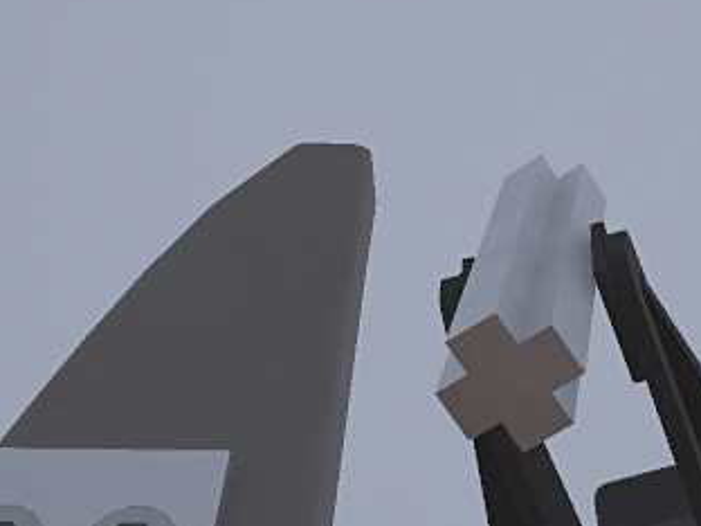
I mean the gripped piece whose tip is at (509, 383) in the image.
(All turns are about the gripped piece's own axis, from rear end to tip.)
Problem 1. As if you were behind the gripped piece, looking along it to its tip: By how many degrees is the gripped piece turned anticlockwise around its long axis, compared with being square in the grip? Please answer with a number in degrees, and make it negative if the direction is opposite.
-16

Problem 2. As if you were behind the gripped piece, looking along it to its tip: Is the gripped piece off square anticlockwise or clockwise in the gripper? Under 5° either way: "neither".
clockwise
